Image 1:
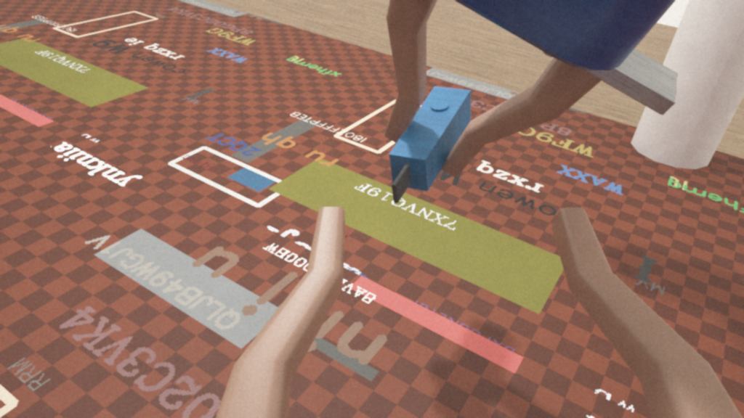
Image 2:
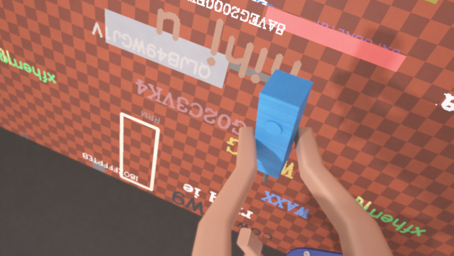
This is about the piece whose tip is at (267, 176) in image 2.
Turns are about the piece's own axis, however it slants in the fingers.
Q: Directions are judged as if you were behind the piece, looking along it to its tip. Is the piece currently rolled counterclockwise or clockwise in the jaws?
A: Clockwise
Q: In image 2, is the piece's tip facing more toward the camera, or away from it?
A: Away
